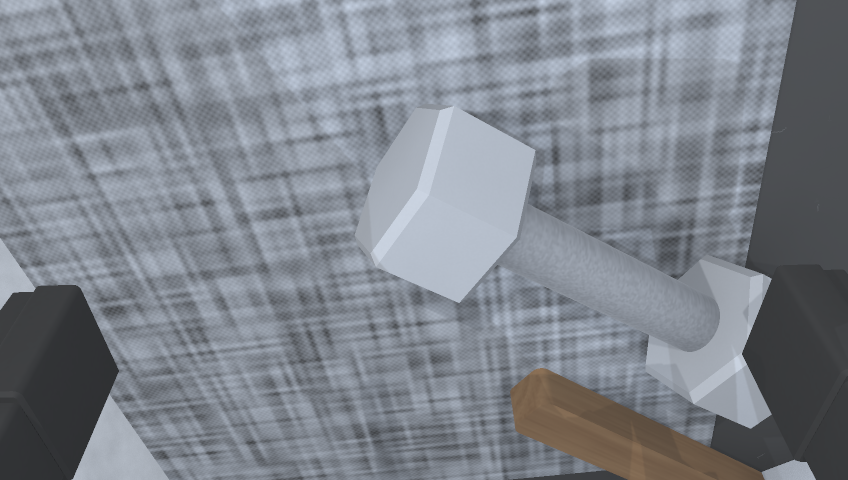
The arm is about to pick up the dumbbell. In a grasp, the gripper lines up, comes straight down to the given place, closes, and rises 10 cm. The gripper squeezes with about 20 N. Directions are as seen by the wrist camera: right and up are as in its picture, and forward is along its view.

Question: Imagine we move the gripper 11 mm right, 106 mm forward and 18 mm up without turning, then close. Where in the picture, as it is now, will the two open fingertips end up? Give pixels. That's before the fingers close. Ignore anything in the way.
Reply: (306, 223) and (622, 214)

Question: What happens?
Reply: It slips out of the fingers as they lift.

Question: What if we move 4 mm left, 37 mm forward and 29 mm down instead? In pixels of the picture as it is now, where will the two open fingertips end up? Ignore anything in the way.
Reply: (170, 448) and (644, 435)

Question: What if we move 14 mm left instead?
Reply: (5, 329) and (659, 311)
